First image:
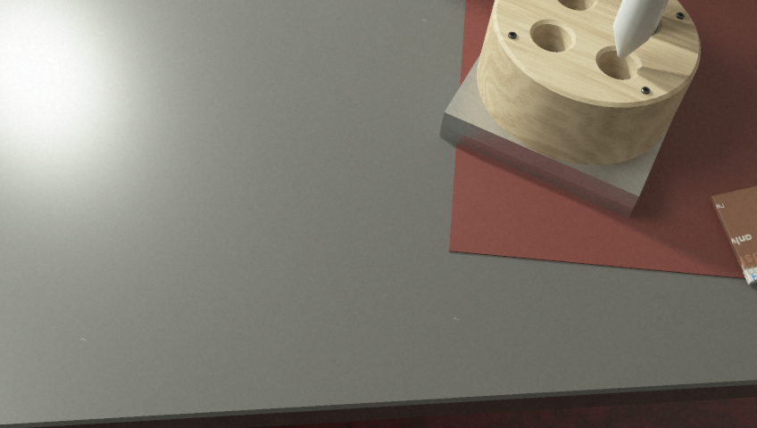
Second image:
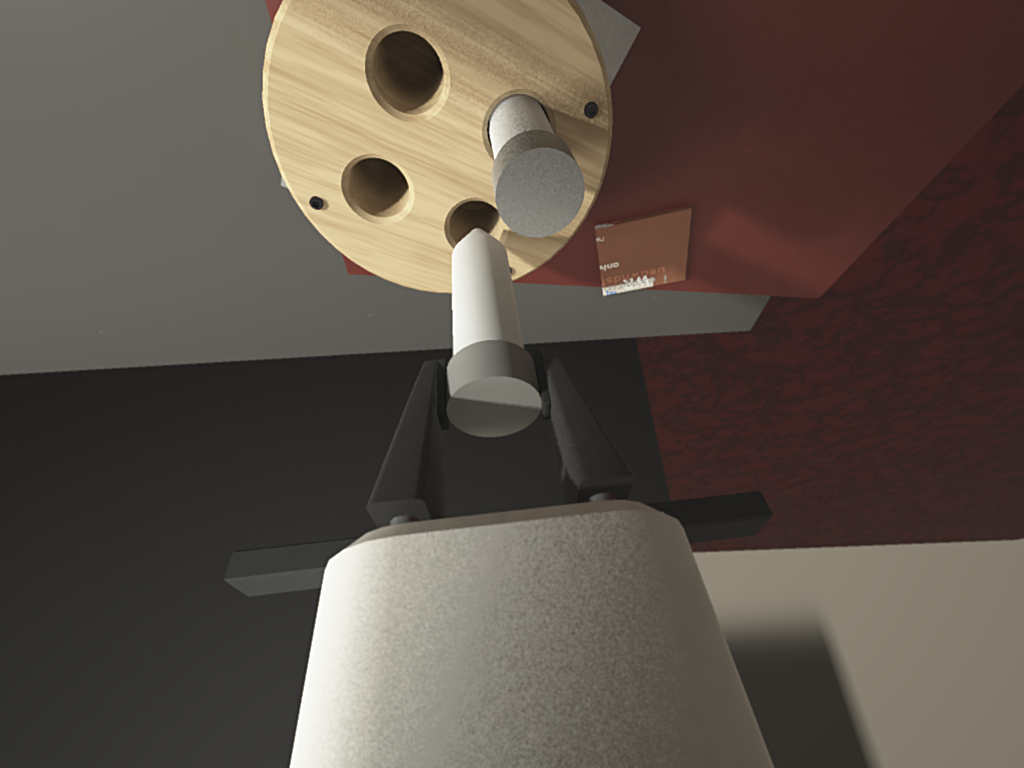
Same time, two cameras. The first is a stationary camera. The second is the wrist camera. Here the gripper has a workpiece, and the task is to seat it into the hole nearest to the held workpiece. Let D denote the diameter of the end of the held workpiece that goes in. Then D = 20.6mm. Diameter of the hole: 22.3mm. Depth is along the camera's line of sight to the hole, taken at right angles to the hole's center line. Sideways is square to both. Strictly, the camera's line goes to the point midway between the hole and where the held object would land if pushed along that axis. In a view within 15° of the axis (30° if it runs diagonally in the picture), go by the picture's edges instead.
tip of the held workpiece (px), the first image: (621, 54)
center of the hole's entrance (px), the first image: (618, 62)
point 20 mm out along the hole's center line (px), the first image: (629, 36)
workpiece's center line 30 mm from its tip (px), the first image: (638, 14)
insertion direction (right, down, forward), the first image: [-0.11, 0.59, 0.80]
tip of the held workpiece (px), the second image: (477, 234)
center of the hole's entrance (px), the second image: (476, 229)
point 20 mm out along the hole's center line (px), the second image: (479, 255)
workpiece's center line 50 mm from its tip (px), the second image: (485, 313)
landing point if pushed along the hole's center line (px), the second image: (476, 227)
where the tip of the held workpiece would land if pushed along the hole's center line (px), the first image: (618, 61)
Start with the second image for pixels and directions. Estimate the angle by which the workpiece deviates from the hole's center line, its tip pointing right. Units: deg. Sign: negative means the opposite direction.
0
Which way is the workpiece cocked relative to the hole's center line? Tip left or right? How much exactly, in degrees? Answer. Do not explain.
0°
